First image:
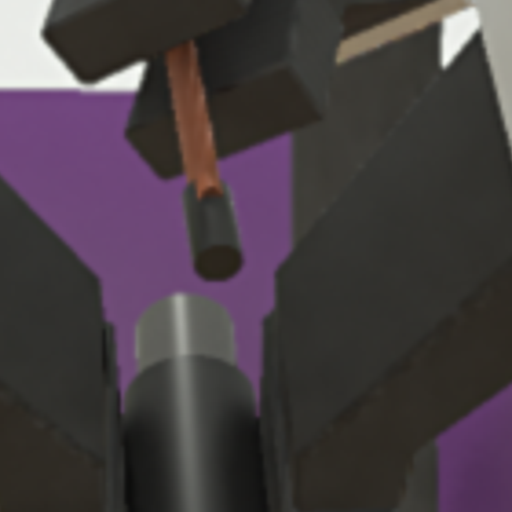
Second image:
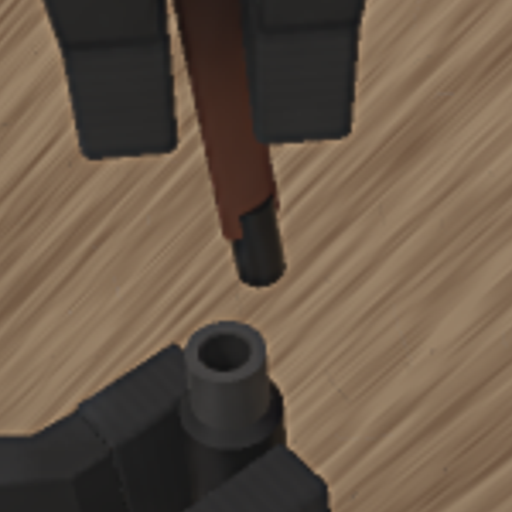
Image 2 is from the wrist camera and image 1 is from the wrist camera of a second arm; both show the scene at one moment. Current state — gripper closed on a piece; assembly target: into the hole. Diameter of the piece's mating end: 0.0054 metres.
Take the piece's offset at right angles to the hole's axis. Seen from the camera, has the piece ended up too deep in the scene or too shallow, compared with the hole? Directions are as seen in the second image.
Too shallow
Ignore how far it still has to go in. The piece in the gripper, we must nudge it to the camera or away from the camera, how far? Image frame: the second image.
Away from the camera, 1.6 mm.
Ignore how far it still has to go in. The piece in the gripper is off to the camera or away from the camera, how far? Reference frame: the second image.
To the camera, 1.6 mm.
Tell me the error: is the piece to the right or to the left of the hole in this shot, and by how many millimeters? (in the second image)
To the right, 4.9 millimeters
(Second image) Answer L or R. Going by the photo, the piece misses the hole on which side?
R
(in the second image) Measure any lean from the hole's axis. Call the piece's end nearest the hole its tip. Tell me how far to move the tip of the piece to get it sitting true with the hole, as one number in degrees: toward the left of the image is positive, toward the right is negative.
5°
